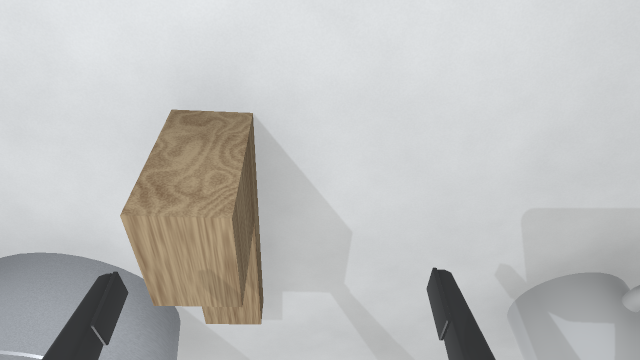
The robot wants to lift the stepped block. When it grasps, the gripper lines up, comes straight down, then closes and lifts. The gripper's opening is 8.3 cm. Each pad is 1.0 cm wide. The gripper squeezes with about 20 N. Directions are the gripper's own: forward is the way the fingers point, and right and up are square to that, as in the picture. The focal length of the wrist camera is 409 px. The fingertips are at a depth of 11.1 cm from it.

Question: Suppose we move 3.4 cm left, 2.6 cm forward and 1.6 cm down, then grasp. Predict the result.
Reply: It's held firmly, and lifts cleanly.

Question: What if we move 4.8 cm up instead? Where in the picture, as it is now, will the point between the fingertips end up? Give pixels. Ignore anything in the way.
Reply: (261, 135)

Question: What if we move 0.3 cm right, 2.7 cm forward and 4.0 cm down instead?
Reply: (297, 282)
